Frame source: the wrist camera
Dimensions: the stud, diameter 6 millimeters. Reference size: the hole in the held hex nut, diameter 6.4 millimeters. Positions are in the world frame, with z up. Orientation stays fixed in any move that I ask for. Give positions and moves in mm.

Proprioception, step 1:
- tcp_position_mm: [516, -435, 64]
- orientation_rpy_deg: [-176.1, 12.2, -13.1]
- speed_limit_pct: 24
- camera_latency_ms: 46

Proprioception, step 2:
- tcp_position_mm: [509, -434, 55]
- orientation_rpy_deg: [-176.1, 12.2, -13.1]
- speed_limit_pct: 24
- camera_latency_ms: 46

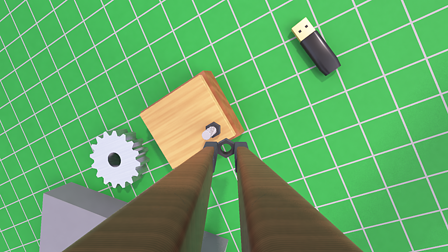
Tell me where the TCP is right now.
[509, -434, 55]
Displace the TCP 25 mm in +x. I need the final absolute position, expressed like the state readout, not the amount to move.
[534, -434, 55]
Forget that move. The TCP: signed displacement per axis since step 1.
[-7, 1, -9]
